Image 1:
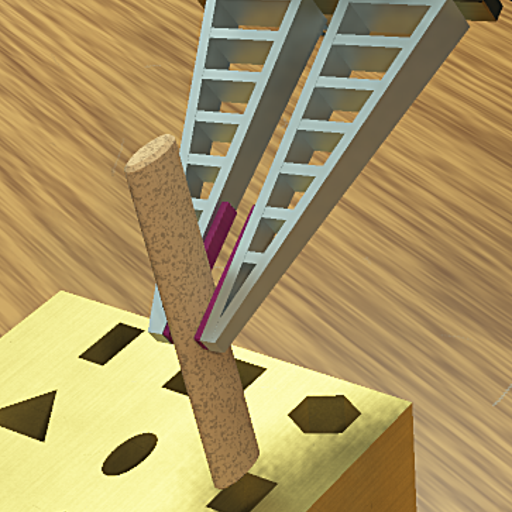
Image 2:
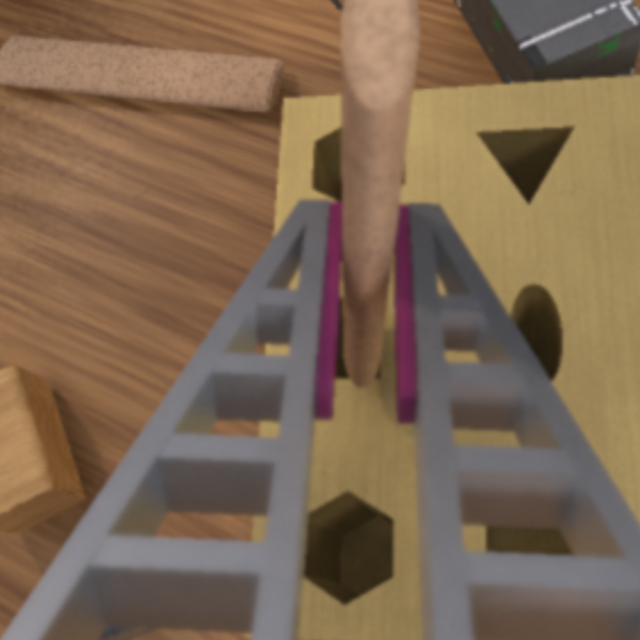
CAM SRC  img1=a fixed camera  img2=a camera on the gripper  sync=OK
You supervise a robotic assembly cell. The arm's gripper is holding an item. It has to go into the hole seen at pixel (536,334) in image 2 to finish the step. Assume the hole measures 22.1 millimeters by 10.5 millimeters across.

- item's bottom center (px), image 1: (238, 471)
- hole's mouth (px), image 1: (129, 454)
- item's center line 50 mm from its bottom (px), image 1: (194, 315)
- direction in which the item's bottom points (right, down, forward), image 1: [0.25, 0.85, 0.46]
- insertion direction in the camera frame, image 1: [0.10, 0.84, 0.53]
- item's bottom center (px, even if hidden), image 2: (362, 343)
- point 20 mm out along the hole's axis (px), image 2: (541, 302)
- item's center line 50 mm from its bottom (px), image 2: (368, 237)
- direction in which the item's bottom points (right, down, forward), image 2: [0.02, 0.42, 0.91]
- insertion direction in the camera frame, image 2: [0.18, 0.39, 0.91]
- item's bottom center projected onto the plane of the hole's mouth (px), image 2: (365, 350)
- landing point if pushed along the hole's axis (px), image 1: (239, 485)

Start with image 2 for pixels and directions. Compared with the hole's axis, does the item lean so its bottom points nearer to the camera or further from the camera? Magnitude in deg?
nearer, 1°

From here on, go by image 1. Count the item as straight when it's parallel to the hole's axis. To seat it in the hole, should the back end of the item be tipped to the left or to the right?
right

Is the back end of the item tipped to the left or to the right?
left
